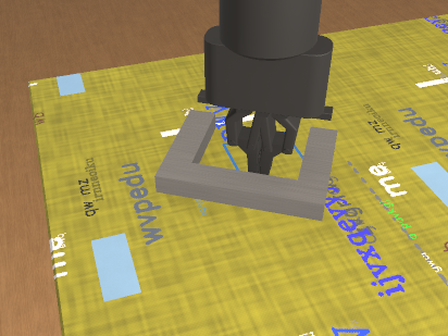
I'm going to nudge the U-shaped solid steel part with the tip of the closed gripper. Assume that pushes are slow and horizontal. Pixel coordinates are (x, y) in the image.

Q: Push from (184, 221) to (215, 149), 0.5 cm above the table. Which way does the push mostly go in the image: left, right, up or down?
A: up

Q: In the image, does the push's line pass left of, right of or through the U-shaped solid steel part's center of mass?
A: Left of it

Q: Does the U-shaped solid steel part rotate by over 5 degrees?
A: Yes.
